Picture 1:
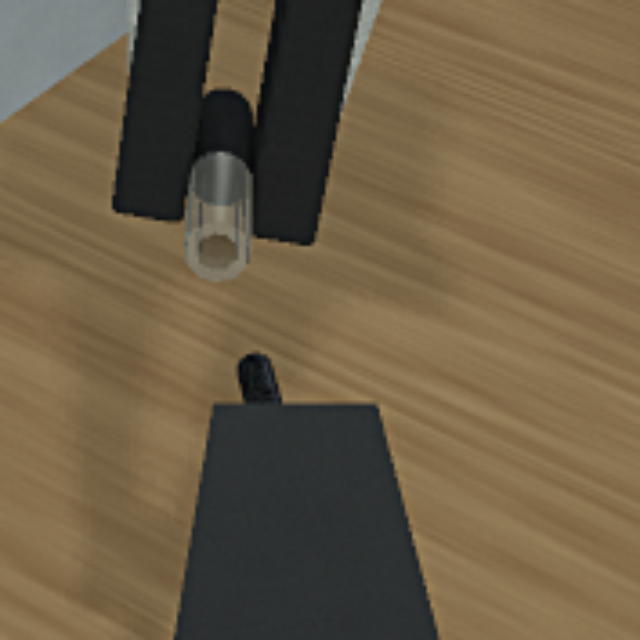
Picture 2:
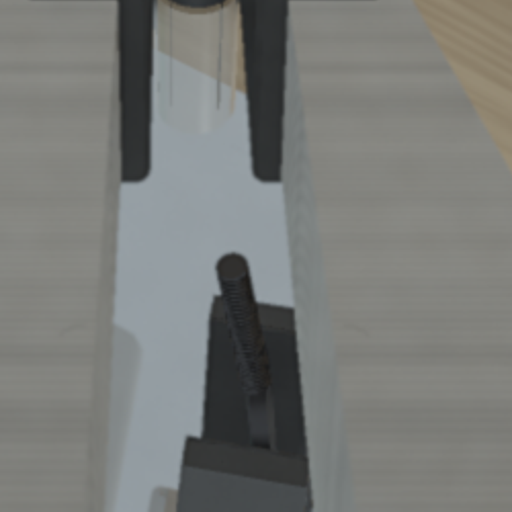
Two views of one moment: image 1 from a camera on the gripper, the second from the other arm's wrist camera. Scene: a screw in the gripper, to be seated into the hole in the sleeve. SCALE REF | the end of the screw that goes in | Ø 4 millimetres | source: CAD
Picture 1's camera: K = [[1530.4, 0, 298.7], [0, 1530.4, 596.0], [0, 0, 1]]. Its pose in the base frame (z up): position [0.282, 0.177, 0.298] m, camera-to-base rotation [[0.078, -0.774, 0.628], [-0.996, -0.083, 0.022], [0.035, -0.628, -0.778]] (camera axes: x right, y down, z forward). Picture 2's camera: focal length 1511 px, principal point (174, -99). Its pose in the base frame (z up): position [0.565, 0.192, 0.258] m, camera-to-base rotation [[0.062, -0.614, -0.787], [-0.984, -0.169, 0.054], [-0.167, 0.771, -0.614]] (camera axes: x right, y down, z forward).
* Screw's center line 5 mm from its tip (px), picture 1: (260, 392)

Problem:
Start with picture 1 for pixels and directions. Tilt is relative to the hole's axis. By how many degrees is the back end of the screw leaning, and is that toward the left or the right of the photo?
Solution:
9°, toward the right.

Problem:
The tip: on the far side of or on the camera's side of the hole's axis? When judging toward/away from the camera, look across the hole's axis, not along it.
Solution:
Camera's side
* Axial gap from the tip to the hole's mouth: 26 mm

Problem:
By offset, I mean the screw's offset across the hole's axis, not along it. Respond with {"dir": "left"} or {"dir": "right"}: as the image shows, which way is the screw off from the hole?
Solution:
{"dir": "right"}

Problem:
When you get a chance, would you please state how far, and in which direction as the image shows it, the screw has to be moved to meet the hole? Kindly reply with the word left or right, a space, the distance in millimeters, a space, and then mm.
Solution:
left 5 mm
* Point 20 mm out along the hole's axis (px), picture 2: (193, 216)
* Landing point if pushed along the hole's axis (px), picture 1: (255, 242)
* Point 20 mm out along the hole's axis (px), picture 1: (212, 344)
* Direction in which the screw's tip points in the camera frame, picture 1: [-0.17, -0.65, 0.74]
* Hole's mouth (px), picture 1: (217, 252)
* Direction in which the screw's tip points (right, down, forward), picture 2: [-0.15, -0.76, -0.64]
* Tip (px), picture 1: (254, 367)
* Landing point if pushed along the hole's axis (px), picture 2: (238, 119)
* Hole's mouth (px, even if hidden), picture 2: (195, 102)
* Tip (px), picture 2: (231, 265)

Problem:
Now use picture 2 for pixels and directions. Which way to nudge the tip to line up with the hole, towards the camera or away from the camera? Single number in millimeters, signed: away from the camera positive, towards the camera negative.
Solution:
2
